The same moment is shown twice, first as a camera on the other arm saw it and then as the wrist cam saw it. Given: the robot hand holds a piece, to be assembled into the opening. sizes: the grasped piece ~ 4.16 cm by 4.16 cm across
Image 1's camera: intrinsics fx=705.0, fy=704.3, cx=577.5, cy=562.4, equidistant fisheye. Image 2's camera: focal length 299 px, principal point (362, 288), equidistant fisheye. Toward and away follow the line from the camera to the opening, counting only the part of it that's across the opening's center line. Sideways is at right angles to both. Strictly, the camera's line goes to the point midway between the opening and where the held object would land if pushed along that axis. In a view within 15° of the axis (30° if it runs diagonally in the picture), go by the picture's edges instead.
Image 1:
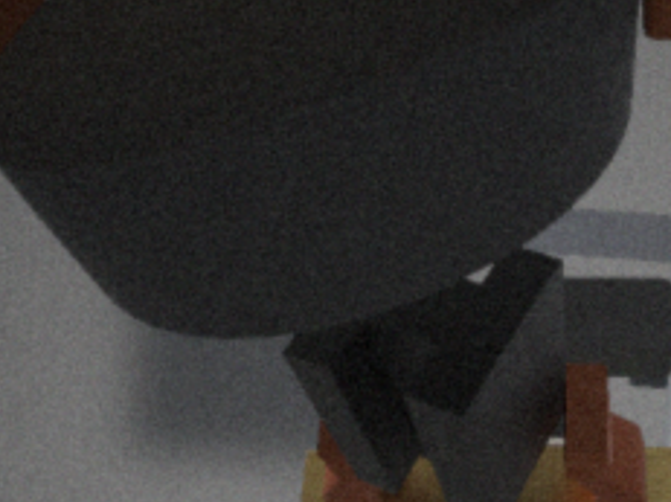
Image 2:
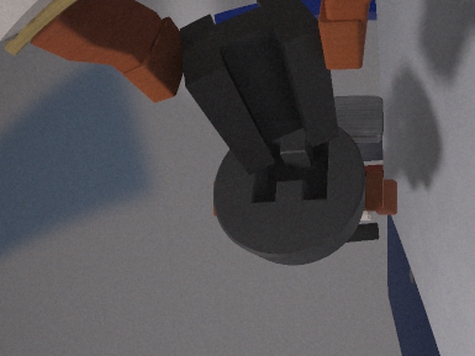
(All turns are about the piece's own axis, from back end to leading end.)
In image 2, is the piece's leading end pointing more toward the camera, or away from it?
away
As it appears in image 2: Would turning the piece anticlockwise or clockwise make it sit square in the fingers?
clockwise
